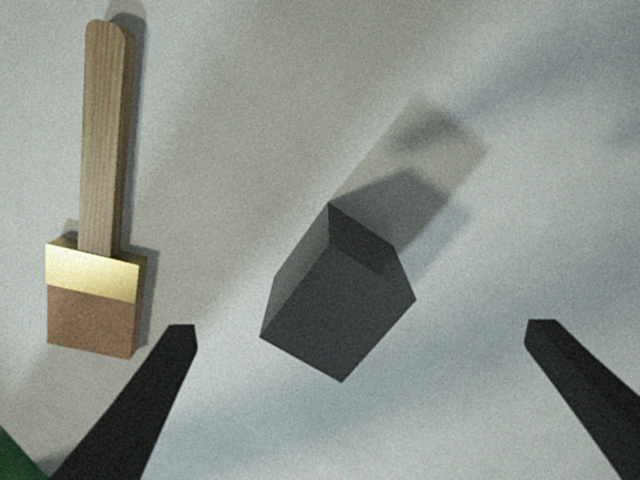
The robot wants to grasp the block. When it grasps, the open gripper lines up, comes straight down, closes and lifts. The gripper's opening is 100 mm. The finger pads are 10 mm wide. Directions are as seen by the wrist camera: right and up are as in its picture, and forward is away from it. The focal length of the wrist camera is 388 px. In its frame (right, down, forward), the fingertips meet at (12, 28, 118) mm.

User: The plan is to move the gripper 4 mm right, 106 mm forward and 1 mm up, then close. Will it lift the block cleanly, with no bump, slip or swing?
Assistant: Yes.

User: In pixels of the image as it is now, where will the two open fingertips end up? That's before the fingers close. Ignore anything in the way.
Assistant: (261, 288) and (434, 286)

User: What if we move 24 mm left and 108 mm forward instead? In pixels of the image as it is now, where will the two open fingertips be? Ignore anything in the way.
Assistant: (214, 289) and (386, 287)

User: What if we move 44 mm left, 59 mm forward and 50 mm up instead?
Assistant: (140, 194) and (359, 190)
